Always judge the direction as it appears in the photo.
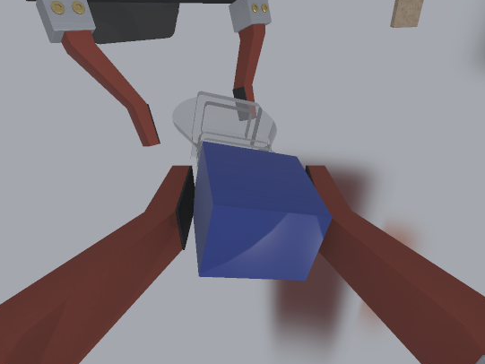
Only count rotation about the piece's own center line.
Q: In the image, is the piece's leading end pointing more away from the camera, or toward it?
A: away
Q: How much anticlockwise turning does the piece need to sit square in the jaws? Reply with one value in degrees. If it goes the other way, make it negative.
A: +13
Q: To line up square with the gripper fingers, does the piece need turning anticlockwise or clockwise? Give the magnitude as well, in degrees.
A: 13 deg anticlockwise
